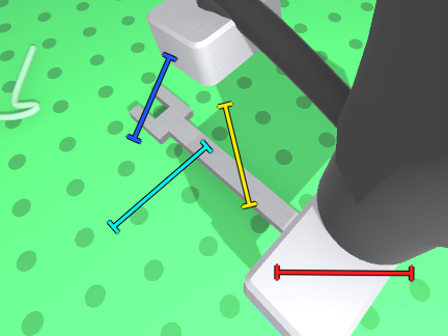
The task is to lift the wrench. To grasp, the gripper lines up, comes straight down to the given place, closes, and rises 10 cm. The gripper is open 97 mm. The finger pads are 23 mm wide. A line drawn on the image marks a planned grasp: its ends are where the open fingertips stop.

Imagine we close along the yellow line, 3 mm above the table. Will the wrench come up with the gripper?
No.
